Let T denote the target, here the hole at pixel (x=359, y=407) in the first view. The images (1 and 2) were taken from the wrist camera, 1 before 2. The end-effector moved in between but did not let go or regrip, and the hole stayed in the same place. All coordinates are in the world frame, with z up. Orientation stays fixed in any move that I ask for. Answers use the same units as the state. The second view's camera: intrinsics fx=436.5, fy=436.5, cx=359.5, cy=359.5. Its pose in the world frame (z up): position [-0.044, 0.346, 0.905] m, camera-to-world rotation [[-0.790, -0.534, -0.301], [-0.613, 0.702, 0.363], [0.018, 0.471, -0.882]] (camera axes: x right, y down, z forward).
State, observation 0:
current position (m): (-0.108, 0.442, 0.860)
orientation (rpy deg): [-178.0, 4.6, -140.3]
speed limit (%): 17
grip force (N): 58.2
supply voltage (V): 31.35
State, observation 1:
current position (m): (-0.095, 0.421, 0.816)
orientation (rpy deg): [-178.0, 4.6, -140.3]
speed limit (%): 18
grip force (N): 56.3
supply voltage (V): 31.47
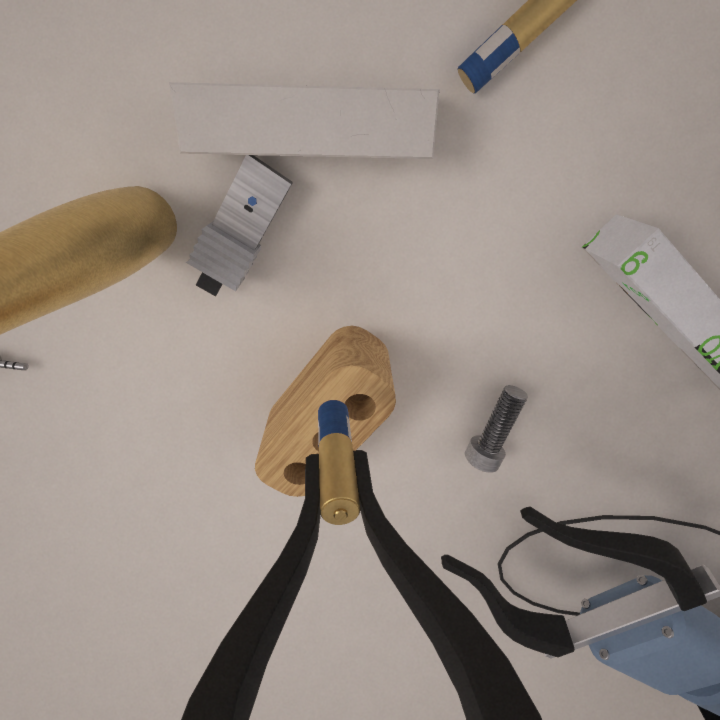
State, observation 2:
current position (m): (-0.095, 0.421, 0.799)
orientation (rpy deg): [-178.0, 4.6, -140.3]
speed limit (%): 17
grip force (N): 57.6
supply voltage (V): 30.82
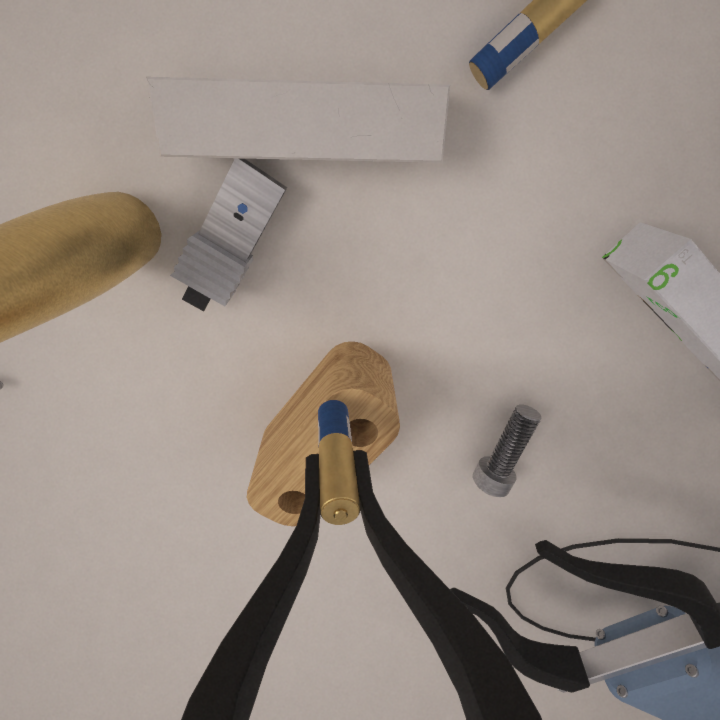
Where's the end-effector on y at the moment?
0.421
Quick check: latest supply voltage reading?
30.82 V
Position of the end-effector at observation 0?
(-0.108, 0.442, 0.860)
